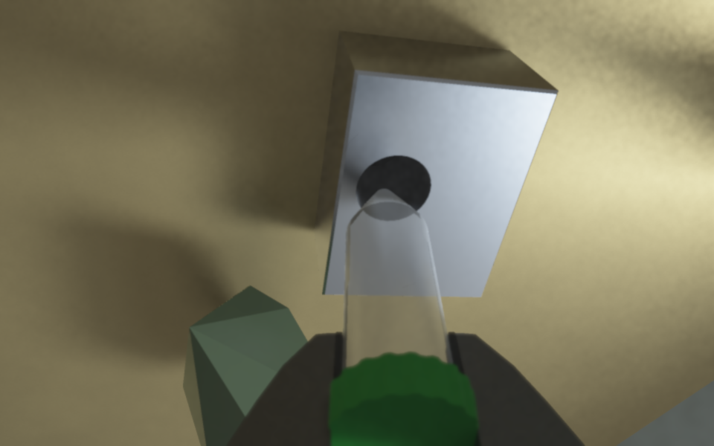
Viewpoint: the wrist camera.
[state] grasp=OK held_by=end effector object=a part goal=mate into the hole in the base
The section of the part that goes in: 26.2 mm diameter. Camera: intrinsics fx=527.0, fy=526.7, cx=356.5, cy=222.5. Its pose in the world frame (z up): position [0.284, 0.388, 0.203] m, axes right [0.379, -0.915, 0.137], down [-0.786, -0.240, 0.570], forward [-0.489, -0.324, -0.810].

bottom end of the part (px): (383, 196)
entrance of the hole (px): (393, 189)
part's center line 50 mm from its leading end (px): (391, 293)
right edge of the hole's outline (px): (430, 176)
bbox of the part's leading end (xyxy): [374, 188, 393, 204]
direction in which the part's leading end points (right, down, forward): [0.00, -0.58, 0.82]
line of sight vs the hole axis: 34°
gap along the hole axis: 2.3 mm
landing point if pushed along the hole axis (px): (382, 193)
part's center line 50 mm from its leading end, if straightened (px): (415, 292)
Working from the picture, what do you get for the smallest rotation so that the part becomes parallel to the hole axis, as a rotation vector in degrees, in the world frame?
[7, 3, 0]
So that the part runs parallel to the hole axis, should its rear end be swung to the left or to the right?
right
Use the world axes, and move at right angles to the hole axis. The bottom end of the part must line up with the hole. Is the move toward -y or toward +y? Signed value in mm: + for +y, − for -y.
-3.2
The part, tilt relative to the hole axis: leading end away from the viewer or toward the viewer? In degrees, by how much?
away, 3°
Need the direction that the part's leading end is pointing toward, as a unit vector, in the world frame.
[0.05, -0.13, -0.99]
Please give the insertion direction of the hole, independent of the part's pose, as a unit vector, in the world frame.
[0.00, 0.00, -1.00]
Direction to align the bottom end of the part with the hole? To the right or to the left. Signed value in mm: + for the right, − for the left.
4.2
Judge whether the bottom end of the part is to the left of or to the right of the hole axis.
left
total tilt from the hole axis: 8°
